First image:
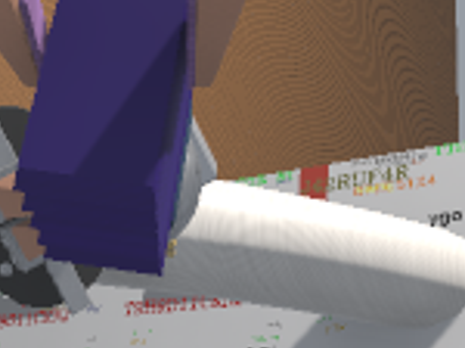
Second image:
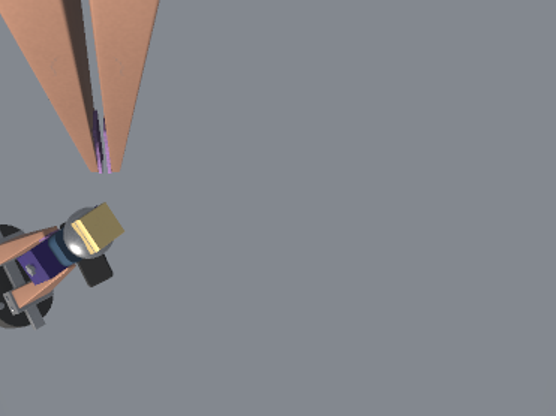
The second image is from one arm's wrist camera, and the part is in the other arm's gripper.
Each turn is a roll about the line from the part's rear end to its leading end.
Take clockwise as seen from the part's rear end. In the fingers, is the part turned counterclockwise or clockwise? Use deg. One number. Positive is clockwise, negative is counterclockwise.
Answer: 9
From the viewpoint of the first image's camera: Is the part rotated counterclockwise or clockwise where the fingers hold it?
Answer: Clockwise
